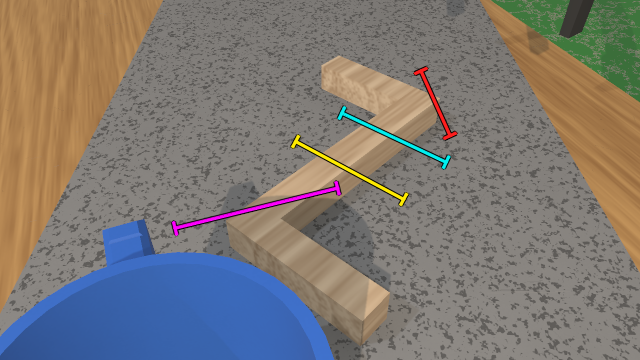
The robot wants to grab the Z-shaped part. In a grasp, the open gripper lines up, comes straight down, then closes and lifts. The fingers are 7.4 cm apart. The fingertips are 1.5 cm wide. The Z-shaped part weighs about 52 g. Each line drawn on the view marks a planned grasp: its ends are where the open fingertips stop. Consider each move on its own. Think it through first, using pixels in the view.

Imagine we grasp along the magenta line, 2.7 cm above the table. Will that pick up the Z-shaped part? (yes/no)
Open fingertips: (175, 228) and (337, 188)
Way in: clear.
Between the pads: nothing. They close 1.0 cm short of it.
Answer: no

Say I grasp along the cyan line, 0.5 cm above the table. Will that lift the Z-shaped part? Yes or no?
Open fingertips: (341, 113) and (446, 162)
Way in: clear.
The fingers overlap it by 1.3 cm from their tips.
Width at the pads: 1.7 cm
Once gripped, the pads press on it head-on.
Weight: about 52 g
Center of mass: (346, 164), 4.0 cm horizontally from the middle of where it's gripped
The pads can hold that.
Answer: Yes

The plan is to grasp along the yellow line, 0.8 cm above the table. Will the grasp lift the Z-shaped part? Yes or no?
Open fingertips: (295, 141) and (403, 199)
Way in: clear.
The fingers overlap it by 1.0 cm from their tips.
Width at the pads: 1.7 cm
Once gripped, the pads press on it head-on.
Weight: about 52 g
Center of mass: (346, 164), 0.2 cm horizontally from the middle of where it's gripped
The pads can hold that.
Answer: Yes
